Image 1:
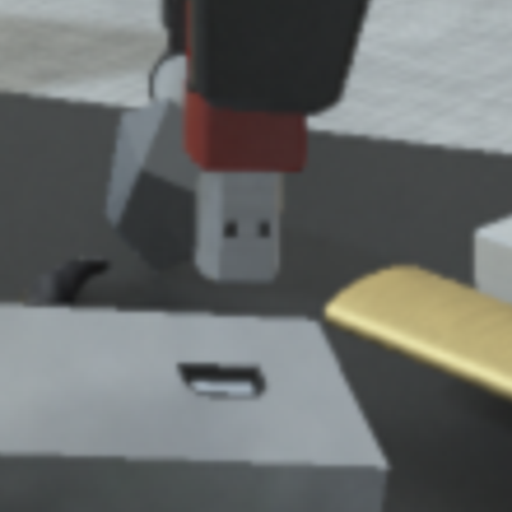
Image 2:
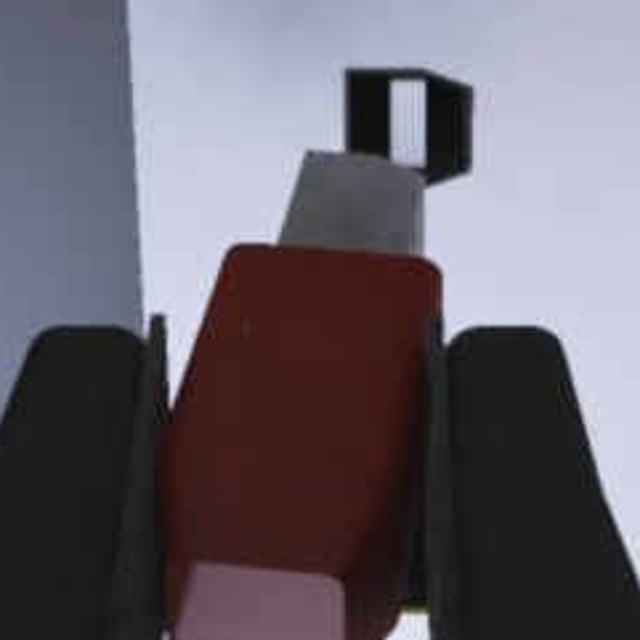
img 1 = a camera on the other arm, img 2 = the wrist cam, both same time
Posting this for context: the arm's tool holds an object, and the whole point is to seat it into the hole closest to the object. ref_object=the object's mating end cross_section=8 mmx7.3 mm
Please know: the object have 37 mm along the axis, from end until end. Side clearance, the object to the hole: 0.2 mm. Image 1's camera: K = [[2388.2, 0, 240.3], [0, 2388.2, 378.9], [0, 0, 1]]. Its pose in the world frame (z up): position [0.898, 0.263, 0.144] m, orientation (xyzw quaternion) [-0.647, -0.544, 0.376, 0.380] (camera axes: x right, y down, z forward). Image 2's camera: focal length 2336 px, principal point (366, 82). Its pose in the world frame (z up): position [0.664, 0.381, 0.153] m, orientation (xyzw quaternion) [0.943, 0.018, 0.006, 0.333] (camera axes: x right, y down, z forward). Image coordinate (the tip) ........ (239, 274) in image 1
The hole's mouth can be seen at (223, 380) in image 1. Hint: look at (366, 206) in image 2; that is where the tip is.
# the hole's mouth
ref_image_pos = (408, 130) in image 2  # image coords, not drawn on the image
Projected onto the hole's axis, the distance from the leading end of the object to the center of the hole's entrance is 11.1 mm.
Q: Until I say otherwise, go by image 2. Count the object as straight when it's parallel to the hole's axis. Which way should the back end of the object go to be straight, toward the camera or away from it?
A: Toward the camera, by 3°.
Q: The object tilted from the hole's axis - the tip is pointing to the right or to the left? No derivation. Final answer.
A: right
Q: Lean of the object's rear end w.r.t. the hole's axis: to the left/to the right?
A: left
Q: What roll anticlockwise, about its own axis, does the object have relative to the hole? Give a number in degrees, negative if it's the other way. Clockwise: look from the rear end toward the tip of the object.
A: 0
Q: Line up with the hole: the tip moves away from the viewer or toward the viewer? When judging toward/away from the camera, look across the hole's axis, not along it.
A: away
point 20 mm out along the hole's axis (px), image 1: (246, 203)
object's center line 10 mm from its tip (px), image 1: (242, 180)
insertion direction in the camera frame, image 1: [-0.12, 0.91, 0.40]
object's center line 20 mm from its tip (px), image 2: (312, 412)
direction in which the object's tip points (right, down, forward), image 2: [0.15, -0.51, 0.85]
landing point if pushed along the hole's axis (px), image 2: (366, 119)
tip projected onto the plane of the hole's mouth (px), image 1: (226, 370)
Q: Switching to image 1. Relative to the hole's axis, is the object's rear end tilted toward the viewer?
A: no
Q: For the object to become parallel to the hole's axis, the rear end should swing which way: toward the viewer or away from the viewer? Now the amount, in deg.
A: 8° toward
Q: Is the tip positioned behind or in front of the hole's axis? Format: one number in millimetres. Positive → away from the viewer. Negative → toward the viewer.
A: 2.9
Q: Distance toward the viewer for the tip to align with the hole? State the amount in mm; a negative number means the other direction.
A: 2.9
